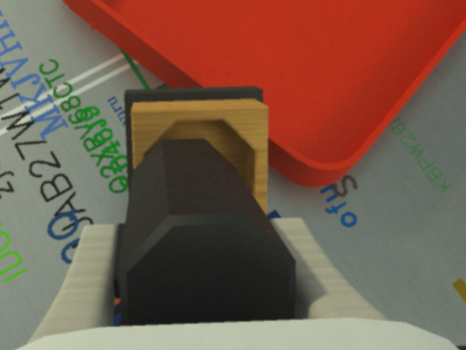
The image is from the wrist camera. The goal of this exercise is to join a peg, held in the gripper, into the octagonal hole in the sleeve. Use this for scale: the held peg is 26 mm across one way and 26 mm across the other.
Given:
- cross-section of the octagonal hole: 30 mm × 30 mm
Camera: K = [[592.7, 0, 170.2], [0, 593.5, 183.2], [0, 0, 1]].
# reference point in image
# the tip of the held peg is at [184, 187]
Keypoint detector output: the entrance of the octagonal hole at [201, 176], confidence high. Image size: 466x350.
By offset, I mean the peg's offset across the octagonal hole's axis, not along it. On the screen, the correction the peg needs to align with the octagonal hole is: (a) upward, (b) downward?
(a) upward
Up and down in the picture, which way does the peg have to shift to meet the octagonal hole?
Up
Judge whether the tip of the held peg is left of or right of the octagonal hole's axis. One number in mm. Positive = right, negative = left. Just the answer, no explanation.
-5
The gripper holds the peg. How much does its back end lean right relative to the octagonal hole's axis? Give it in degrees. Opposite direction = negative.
0
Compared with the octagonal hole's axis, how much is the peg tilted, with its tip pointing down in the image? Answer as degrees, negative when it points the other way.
0
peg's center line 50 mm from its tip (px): [198, 255]
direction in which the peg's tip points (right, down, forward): [-0.03, -0.23, 0.97]
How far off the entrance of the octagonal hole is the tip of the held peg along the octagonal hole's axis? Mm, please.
Unclear from nearly end-on: probably 0 to 17 mm. A look from the side would settle it.
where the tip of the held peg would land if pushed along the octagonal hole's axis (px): [182, 181]
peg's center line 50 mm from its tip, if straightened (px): [199, 254]
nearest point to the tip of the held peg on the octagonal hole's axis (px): [203, 181]
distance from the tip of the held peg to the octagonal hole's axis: 5 mm
